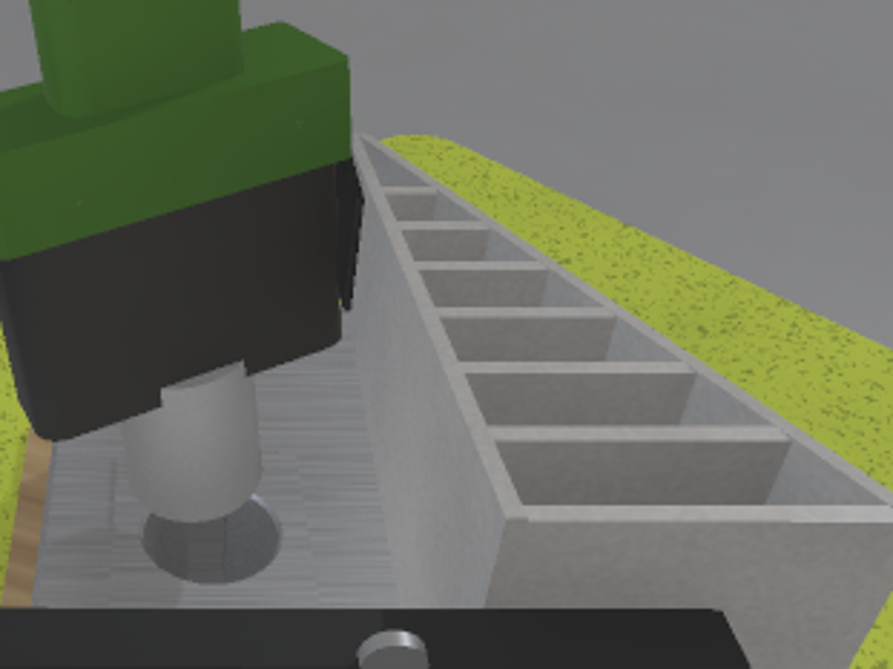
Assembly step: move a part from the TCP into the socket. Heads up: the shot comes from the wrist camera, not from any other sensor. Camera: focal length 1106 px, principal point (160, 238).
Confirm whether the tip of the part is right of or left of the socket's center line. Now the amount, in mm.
left, 2.5 mm
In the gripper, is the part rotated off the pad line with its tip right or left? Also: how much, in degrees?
right, 6.6°
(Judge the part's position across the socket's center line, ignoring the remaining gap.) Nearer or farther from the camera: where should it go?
farther
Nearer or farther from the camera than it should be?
nearer
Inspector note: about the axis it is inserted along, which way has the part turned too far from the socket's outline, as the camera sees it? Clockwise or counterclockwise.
counterclockwise
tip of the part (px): (195, 476)
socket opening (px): (210, 530)
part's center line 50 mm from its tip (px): (158, 183)
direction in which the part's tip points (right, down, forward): [0.11, 0.87, 0.49]
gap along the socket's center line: 12.9 mm
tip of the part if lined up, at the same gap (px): (212, 467)
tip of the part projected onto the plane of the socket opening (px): (194, 539)
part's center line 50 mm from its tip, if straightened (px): (202, 180)
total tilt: 6.6°
